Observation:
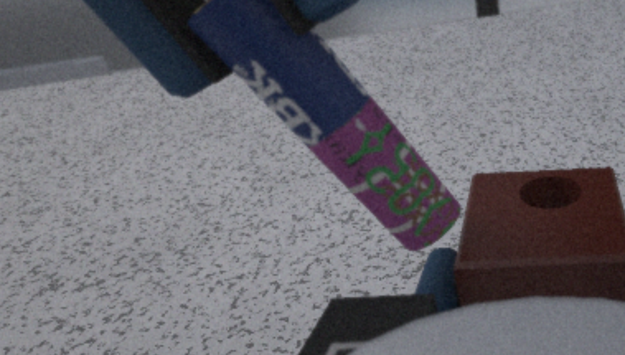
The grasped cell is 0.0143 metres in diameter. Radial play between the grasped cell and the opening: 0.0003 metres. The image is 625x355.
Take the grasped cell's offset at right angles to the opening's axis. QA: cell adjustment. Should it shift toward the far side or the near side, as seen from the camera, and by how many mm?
Far side, 14 mm
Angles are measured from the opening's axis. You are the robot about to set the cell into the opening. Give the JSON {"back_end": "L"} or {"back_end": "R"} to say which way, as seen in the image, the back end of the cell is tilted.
{"back_end": "L"}
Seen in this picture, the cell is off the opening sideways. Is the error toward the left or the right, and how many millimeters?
Toward the left, 26 mm
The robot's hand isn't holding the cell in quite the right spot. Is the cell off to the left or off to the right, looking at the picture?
It's off to the left.
